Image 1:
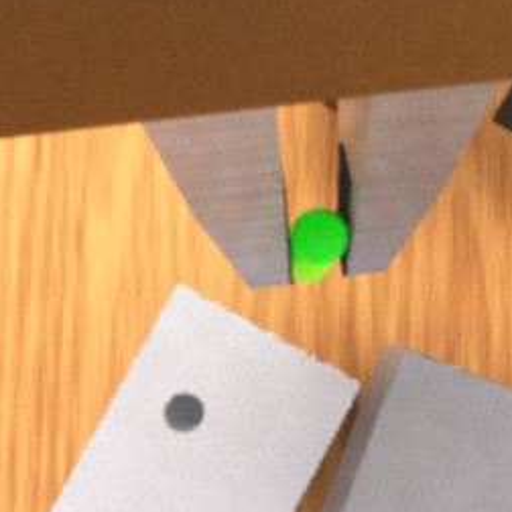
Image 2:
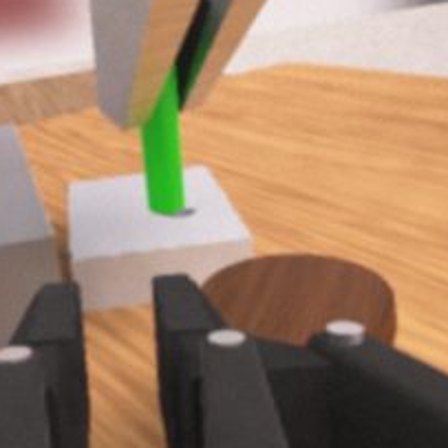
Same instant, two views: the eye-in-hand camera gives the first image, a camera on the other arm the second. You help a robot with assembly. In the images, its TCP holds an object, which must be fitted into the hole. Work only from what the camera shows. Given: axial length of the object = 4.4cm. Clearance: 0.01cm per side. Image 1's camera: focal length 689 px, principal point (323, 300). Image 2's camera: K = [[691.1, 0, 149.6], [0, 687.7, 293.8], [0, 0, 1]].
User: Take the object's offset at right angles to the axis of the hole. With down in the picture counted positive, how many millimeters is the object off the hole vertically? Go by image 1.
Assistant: -36.1 mm

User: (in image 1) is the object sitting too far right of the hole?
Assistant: yes

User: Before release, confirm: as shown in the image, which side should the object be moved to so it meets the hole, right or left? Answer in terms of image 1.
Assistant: Left
